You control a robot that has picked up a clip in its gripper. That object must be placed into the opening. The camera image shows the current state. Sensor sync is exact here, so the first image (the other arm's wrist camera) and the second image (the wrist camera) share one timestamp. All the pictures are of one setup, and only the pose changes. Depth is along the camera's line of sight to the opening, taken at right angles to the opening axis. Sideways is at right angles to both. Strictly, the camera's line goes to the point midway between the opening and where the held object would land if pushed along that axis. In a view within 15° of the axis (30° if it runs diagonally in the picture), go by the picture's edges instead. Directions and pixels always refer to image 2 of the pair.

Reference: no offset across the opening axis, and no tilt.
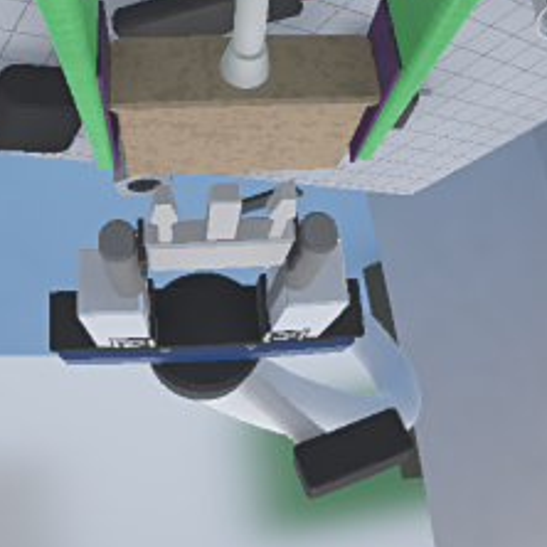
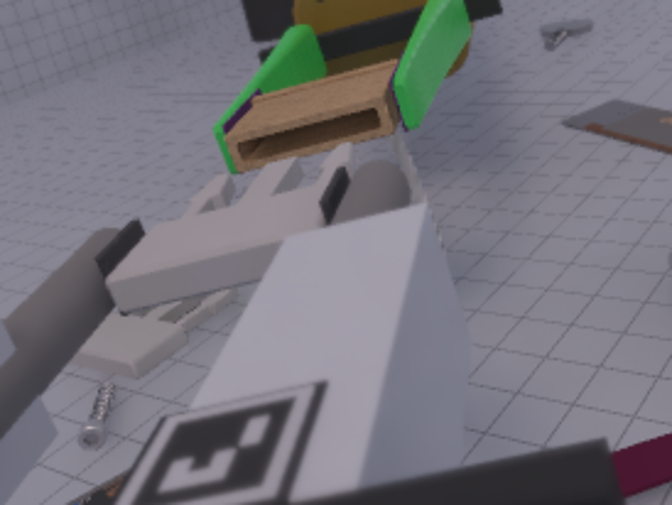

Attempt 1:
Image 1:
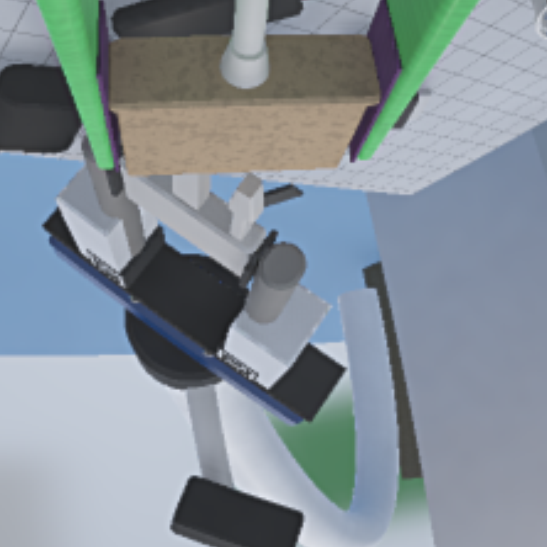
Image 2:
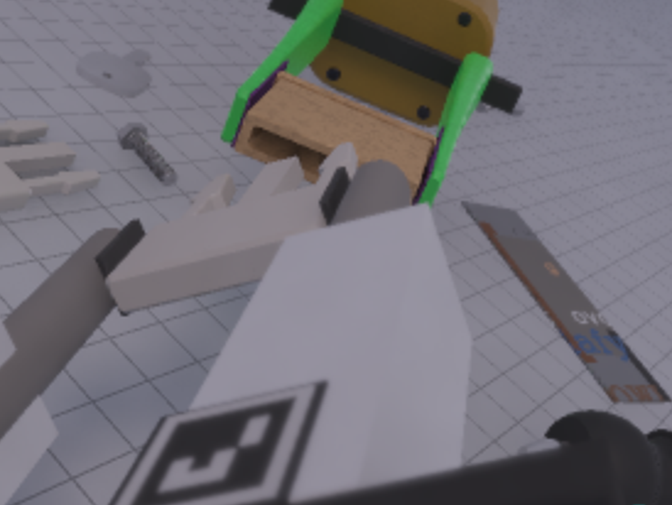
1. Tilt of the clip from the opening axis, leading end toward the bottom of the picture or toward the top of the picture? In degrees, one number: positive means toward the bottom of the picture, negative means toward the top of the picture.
0
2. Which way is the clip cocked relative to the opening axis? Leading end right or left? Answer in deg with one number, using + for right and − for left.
0
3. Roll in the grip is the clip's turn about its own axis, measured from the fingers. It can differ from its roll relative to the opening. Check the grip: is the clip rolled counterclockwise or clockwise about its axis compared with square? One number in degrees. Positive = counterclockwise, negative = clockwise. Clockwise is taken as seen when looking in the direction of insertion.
0
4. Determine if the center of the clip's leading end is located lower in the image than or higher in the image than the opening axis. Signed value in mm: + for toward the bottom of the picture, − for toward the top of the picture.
-0.7
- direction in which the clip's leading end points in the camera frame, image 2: [0.03, -0.33, 0.94]

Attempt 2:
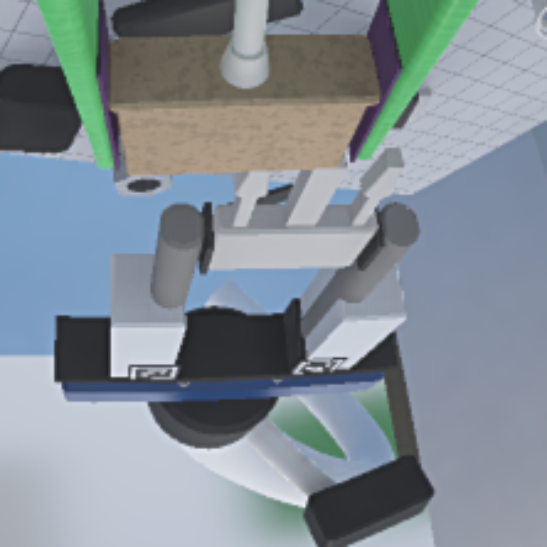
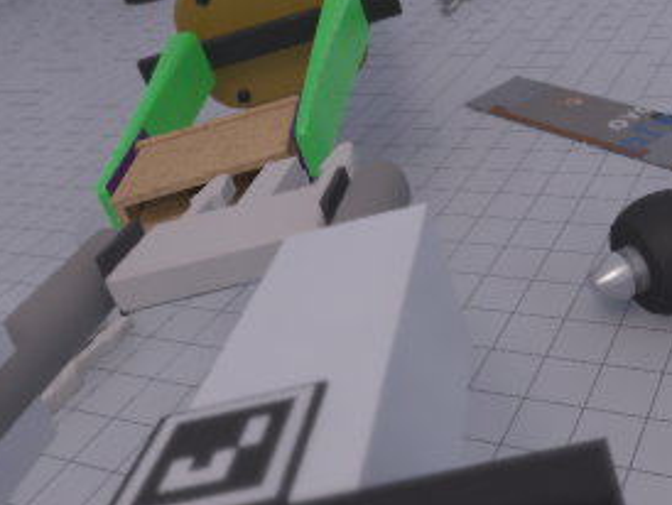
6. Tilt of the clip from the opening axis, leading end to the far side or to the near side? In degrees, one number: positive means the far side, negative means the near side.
2
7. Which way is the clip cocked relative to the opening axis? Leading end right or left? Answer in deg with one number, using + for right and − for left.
9
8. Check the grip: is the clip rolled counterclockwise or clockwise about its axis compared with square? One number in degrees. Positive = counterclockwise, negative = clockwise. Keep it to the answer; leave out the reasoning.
0
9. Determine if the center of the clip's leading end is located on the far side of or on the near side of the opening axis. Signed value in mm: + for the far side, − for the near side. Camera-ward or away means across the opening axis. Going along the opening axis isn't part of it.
-13.0
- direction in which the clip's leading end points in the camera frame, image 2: [0.03, -0.33, 0.94]
